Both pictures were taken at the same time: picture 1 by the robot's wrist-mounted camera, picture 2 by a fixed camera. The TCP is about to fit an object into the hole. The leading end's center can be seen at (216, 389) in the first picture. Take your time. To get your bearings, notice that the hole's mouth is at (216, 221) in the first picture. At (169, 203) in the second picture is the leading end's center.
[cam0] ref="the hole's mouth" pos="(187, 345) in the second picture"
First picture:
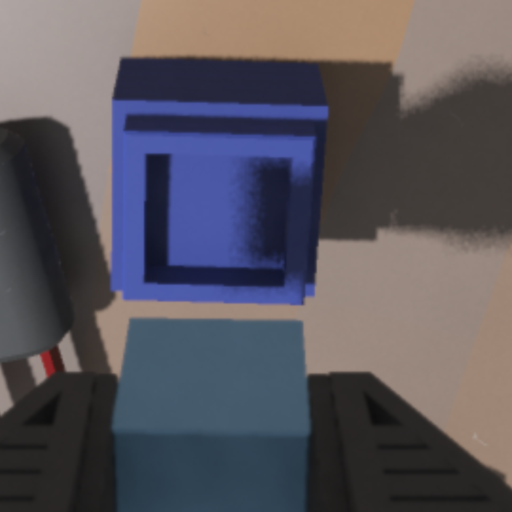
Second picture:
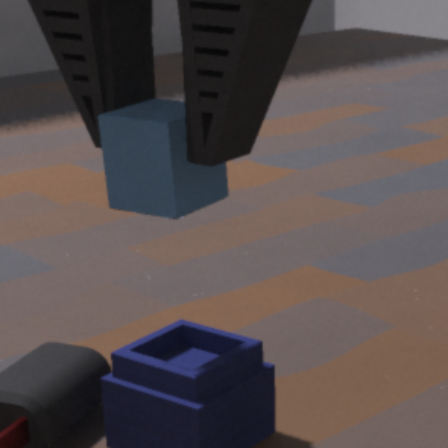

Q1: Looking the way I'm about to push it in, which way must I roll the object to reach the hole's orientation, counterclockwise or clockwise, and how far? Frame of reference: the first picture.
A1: Clockwise, 2°.

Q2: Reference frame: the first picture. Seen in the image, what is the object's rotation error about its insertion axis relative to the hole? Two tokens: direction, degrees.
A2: anticlockwise 2

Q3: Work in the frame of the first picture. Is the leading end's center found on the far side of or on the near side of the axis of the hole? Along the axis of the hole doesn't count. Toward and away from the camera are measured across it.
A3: far side

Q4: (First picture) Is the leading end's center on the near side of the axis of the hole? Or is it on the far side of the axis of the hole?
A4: far side

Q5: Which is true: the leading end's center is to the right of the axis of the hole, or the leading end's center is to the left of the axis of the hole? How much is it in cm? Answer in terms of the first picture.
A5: 0.0 cm

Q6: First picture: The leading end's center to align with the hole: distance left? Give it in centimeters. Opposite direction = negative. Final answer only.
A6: 0.0

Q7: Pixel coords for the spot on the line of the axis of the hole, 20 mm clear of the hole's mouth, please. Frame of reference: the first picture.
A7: (217, 294)

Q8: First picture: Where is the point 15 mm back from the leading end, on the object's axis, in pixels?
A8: (212, 476)

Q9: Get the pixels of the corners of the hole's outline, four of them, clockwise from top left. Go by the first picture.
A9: (145, 153), (292, 157), (284, 287), (143, 283)

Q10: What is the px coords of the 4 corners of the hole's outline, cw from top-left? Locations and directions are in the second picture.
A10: (128, 350), (182, 324), (245, 341), (193, 369)

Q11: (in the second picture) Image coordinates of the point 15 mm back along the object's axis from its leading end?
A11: (163, 134)

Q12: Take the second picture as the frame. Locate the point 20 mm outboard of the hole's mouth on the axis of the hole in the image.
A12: (183, 264)

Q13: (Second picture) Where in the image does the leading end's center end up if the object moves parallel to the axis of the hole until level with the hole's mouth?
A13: (177, 350)

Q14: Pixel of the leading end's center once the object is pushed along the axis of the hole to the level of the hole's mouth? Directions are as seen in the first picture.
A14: (215, 245)

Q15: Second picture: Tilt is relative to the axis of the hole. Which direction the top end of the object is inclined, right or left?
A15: It is inclined to the left.

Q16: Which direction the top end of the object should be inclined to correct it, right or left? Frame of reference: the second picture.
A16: It should be inclined to the right.
